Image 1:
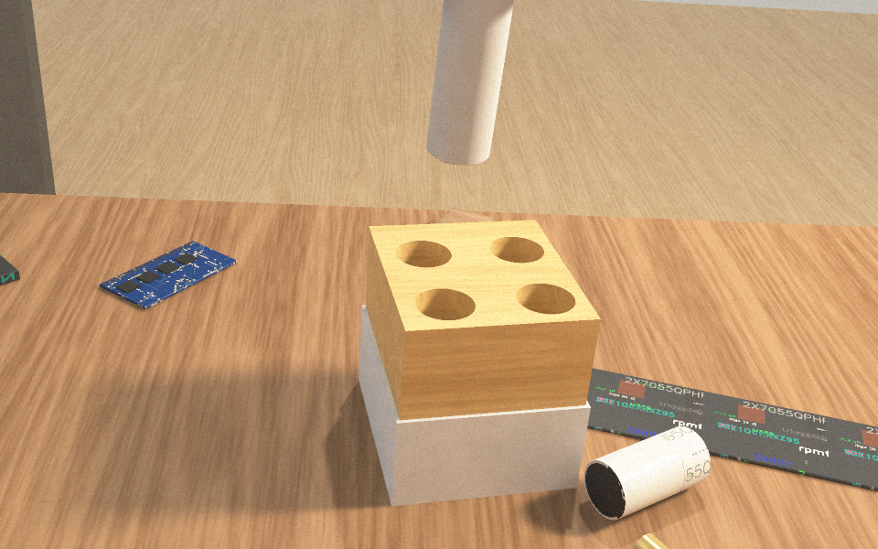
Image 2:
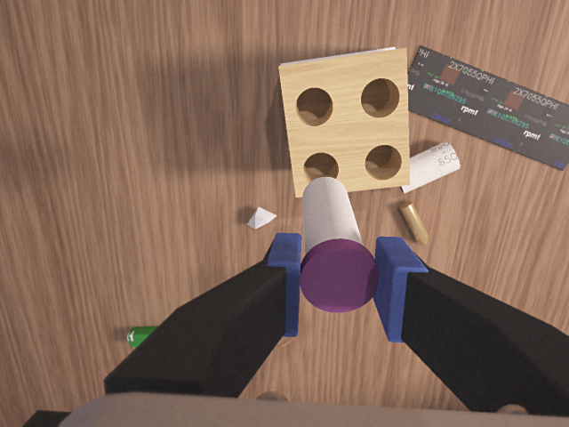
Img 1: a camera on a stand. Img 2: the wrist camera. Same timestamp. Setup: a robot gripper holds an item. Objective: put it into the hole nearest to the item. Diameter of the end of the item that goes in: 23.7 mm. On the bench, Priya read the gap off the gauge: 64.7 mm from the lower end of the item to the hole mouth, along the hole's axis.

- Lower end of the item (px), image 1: (457, 151)
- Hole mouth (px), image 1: (445, 304)
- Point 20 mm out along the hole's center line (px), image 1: (448, 260)
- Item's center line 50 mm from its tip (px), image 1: (475, 22)
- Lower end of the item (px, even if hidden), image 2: (324, 197)
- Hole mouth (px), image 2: (320, 170)
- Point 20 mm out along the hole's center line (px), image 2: (321, 178)
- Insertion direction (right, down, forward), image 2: [0.06, -0.36, 0.93]
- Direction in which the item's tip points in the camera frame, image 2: [0.02, -0.44, 0.90]
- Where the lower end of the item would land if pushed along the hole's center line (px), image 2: (321, 167)
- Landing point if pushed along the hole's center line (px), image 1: (445, 301)
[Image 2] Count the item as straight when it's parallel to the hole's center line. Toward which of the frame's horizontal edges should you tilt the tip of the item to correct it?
Toward the bottom edge
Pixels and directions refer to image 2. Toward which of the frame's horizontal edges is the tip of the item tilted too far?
Toward the top edge
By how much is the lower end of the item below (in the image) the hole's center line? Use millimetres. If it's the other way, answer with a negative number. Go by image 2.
-2
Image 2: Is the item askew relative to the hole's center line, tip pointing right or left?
Left
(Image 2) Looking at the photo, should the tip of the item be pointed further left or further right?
It should be pointed further right.
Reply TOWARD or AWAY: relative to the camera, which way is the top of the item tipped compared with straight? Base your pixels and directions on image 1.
TOWARD
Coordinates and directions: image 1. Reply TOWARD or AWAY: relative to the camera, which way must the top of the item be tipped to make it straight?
AWAY
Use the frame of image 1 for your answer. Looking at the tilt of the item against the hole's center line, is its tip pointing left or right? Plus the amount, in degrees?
Left, 3°
